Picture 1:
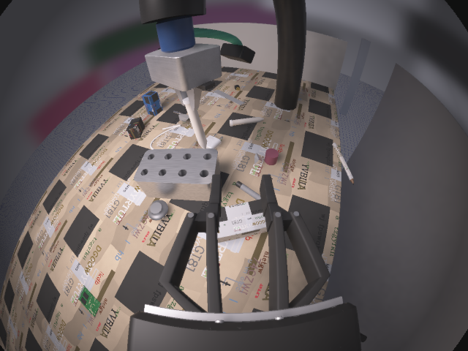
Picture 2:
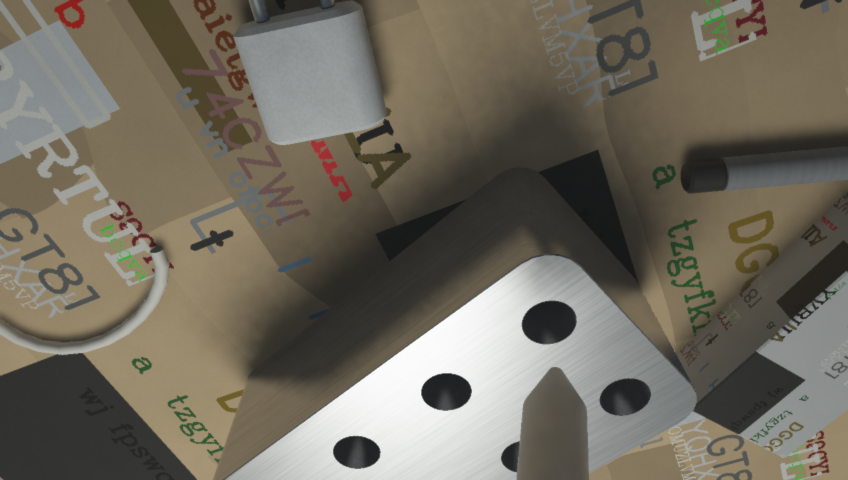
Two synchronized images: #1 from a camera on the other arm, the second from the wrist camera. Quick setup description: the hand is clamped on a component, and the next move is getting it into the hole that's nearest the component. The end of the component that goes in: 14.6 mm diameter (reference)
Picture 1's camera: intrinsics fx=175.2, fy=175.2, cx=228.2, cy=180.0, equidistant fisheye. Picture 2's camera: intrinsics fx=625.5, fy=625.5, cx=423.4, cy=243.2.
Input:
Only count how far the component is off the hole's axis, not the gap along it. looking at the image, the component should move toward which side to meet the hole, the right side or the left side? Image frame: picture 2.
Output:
the right side
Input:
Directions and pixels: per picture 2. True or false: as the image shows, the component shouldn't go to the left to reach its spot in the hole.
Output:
True
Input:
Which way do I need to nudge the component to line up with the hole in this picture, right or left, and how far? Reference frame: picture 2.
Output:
Right, 1.9 mm
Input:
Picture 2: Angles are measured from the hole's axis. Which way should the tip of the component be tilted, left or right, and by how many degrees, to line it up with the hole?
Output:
Left, 11 degrees
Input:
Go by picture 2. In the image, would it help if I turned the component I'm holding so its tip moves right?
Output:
No
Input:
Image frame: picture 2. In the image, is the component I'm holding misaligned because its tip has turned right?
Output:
Yes
